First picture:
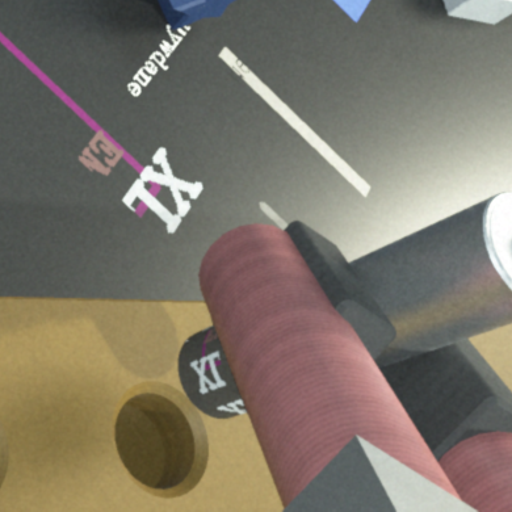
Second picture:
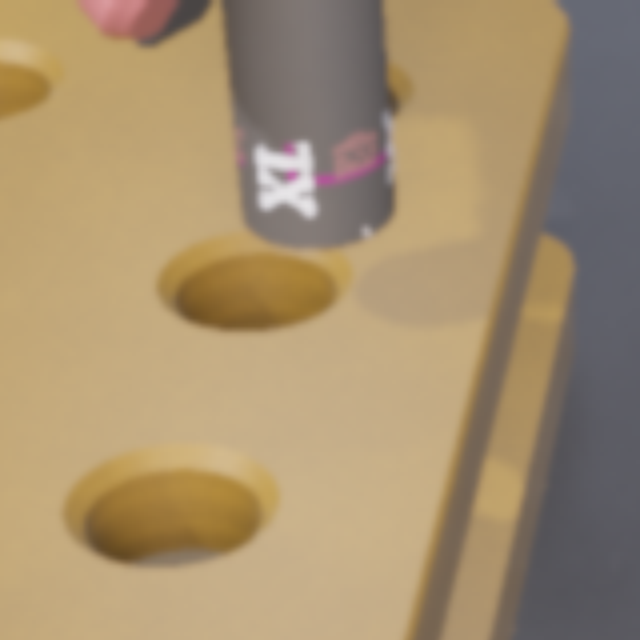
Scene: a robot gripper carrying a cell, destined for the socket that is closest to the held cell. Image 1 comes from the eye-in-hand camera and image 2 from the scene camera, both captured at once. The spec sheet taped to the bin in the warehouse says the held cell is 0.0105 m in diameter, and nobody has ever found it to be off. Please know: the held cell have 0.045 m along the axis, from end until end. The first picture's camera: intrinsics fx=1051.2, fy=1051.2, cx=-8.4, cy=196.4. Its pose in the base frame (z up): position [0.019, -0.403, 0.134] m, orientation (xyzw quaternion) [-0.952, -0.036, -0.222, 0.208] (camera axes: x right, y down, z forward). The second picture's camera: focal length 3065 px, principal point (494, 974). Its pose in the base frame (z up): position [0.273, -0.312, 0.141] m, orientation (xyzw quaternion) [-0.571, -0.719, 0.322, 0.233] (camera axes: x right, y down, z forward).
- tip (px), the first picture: (212, 375)
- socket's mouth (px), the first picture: (161, 438)
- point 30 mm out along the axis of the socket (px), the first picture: (337, 378)
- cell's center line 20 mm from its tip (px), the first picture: (331, 327)
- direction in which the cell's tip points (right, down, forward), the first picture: [-0.44, 0.38, 0.82]
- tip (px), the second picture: (319, 214)
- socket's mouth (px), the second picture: (254, 279)
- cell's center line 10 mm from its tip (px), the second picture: (308, 77)
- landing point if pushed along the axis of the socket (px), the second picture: (327, 310)
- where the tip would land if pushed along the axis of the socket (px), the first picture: (176, 389)
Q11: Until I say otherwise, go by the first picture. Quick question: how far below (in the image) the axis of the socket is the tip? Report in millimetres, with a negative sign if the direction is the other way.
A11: -4.8
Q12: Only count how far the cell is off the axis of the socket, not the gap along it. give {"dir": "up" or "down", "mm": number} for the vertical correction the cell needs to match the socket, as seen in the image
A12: {"dir": "down", "mm": 4.8}
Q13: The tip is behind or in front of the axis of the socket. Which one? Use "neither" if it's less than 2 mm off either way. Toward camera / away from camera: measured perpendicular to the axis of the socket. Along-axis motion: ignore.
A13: behind
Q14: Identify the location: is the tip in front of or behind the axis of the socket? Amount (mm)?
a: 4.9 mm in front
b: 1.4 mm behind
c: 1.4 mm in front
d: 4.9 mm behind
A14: d
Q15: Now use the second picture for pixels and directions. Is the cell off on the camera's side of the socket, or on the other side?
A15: the camera's side
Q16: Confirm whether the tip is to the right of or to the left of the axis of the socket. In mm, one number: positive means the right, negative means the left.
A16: +4.8
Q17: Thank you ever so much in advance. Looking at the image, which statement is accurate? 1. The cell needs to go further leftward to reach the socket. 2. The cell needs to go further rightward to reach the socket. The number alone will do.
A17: 1
